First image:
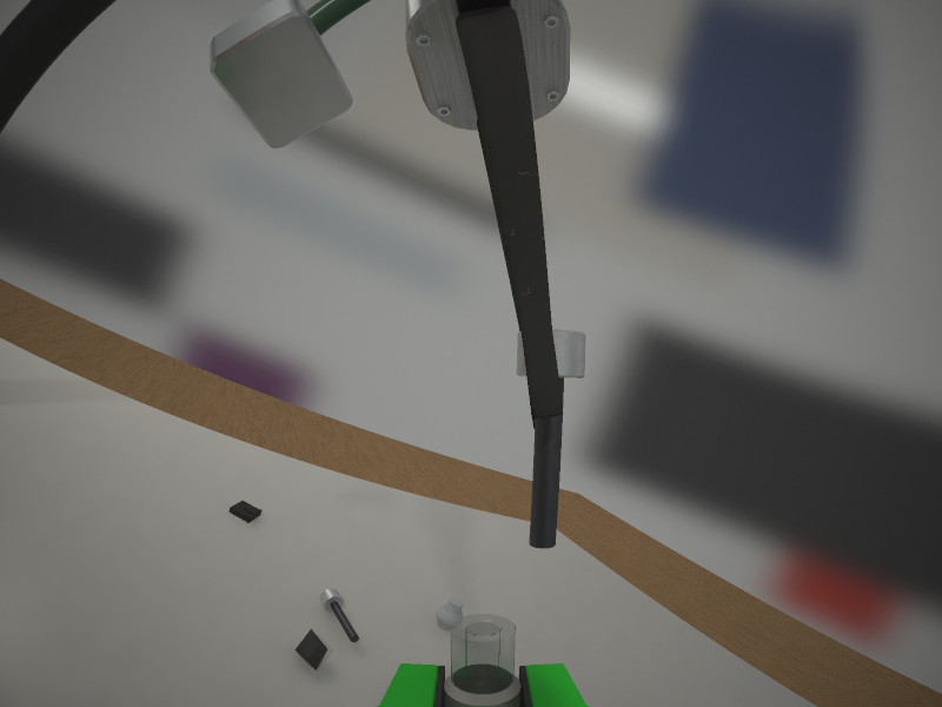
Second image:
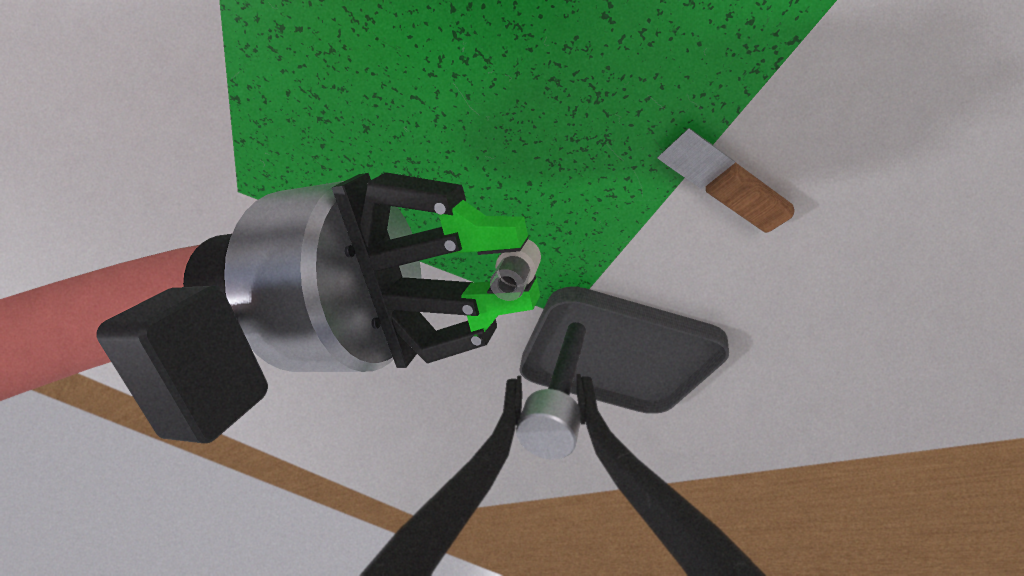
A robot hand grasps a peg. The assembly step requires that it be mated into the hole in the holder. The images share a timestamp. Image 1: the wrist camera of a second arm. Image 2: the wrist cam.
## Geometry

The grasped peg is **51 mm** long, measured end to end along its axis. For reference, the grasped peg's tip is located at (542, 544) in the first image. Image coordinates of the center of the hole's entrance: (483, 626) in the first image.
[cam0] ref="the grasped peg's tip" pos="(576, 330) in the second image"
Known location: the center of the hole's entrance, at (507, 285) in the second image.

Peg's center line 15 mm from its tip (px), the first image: (545, 485)
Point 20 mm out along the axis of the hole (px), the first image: (484, 534)
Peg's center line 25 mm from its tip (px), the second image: (563, 375)
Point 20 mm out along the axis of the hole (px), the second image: (493, 312)
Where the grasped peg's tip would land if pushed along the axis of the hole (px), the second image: (579, 315)
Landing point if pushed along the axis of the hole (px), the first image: (540, 582)

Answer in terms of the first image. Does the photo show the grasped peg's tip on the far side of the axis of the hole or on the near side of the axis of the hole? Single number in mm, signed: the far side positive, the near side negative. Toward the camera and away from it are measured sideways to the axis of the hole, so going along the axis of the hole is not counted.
+26

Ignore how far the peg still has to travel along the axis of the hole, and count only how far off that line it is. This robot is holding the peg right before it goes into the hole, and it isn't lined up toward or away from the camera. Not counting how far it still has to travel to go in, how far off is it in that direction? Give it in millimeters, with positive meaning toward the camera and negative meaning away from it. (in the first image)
-26 mm

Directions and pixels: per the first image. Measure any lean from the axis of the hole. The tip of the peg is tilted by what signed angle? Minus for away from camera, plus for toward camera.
-3°

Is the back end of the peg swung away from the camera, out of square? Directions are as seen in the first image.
No

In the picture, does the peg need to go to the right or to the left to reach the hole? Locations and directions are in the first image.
It needs to go to the left.

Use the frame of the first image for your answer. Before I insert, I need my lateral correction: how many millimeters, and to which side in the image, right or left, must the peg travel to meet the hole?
12 mm, left
